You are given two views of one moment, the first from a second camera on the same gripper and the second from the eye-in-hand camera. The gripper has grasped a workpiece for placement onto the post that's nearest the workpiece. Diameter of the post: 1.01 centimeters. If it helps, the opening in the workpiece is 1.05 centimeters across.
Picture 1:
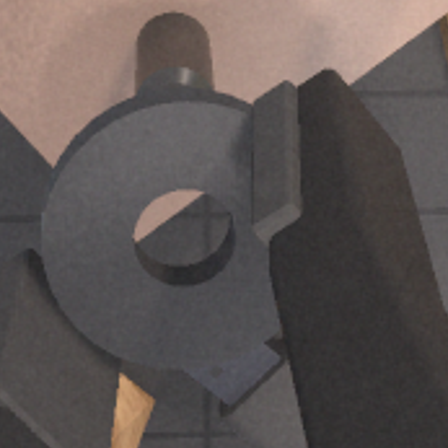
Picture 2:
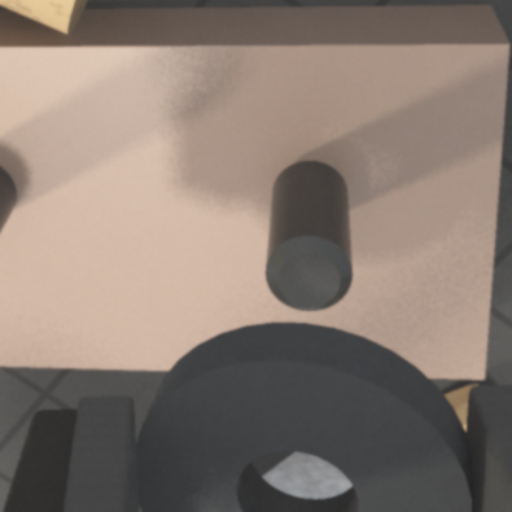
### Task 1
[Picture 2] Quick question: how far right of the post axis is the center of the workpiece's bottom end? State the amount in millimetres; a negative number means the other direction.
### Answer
-0.1
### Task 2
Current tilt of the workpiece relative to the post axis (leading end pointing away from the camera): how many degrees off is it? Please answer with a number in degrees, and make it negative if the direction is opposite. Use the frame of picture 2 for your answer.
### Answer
-3
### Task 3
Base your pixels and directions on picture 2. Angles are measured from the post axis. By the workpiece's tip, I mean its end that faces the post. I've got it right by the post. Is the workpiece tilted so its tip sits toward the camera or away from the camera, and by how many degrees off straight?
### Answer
Tip toward the camera, 3°
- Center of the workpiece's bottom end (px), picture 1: (180, 219)
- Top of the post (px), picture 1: (175, 109)
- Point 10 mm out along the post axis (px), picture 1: (176, 142)
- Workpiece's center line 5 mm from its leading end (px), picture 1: (184, 236)
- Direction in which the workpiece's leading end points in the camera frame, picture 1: [-0.14, -0.24, 0.96]
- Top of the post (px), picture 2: (308, 280)
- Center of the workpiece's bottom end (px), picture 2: (305, 454)
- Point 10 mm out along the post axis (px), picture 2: (308, 330)
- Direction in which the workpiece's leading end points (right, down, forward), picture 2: [0.22, -0.43, 0.88]
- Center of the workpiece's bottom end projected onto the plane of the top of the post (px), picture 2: (308, 280)
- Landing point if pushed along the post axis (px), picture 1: (176, 109)
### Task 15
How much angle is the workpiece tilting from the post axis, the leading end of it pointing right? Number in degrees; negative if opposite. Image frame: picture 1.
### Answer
-4
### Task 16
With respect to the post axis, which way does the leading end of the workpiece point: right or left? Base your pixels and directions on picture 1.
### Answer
Left
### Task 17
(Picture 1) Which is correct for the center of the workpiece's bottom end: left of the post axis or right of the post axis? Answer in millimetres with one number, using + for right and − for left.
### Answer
0.1
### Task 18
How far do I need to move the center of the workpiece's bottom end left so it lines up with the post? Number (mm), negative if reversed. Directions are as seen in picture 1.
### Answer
0.1
